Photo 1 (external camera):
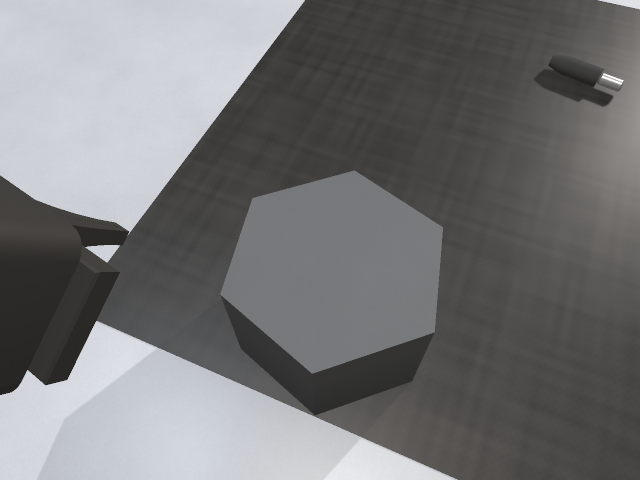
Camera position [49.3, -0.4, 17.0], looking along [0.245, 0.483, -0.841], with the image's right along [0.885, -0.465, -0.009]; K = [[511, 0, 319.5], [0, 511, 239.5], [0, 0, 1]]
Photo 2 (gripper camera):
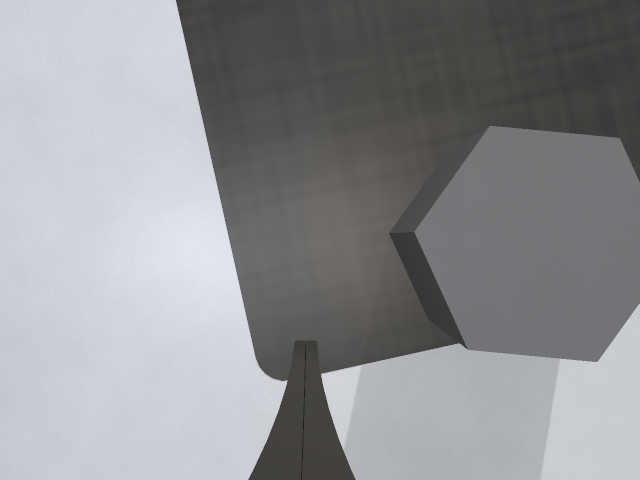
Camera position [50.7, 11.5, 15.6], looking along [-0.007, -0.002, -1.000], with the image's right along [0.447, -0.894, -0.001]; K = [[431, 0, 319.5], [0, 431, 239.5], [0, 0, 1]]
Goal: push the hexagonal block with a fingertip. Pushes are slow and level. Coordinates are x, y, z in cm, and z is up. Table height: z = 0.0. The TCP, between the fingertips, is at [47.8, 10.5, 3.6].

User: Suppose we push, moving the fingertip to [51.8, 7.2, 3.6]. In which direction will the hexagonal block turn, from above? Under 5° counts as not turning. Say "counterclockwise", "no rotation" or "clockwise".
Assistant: no rotation
